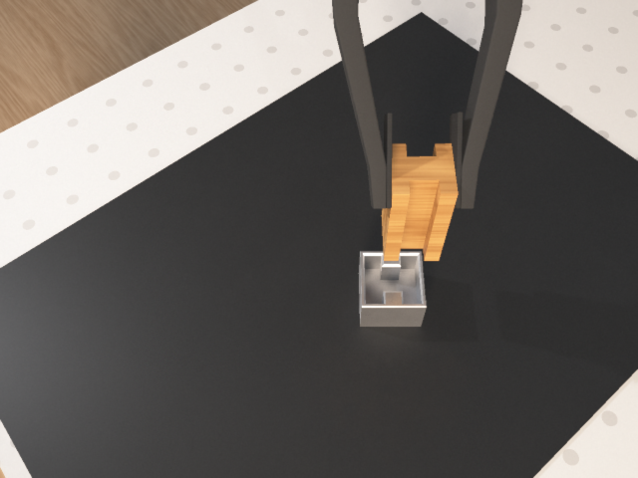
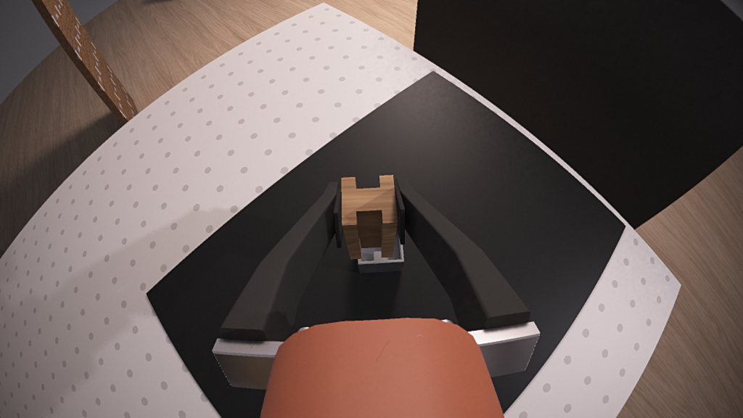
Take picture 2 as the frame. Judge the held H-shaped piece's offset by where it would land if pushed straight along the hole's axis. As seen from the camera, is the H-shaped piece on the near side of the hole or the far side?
near
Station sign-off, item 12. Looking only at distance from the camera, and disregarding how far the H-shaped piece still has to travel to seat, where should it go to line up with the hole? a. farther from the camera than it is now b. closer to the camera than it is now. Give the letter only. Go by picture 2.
a
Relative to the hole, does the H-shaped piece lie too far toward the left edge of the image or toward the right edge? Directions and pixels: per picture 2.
It lies too far toward the left edge.
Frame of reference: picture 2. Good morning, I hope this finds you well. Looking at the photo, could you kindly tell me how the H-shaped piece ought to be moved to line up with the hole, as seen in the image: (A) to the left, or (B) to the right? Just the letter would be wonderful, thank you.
B
